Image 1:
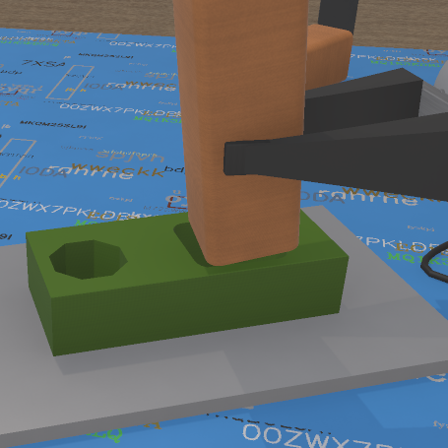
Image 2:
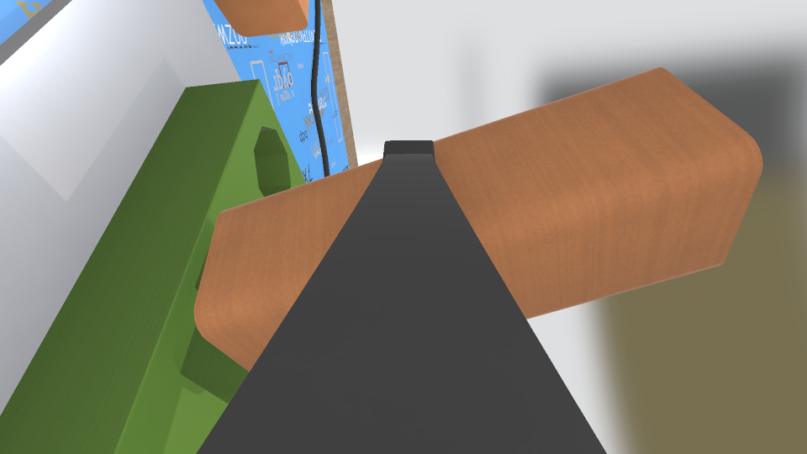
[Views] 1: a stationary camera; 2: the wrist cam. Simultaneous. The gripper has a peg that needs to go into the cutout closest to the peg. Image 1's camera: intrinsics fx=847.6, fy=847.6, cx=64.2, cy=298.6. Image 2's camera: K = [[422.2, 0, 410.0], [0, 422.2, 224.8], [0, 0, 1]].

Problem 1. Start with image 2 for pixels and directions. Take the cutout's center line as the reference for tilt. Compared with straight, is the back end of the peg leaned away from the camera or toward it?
Toward the camera

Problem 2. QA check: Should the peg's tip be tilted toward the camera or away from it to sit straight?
The tip should be tilted 3° toward the camera.

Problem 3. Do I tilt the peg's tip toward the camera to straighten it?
Yes.

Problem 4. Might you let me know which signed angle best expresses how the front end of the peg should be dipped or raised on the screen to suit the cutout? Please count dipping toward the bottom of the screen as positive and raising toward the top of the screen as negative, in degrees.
-13°

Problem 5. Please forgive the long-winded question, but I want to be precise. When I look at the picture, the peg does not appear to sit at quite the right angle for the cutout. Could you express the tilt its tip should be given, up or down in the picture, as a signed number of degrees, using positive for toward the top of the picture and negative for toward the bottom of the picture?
+13°

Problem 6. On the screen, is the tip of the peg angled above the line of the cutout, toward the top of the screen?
No

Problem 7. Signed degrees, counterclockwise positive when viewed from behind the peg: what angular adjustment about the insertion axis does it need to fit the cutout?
+5

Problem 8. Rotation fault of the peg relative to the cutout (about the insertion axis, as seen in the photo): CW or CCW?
CW

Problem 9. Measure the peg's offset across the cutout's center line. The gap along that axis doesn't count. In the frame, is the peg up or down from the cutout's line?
It's up from the line in the frame.

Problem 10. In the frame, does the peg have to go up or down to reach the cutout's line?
It has to go down in the frame.

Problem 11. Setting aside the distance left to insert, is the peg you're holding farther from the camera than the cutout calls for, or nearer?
Nearer

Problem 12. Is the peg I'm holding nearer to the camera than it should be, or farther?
It's nearer than it should be.

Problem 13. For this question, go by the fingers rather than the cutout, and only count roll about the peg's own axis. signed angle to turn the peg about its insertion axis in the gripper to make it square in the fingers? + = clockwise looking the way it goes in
+6°

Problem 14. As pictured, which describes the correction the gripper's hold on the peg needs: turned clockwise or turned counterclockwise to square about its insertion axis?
It needs to be turned clockwise.
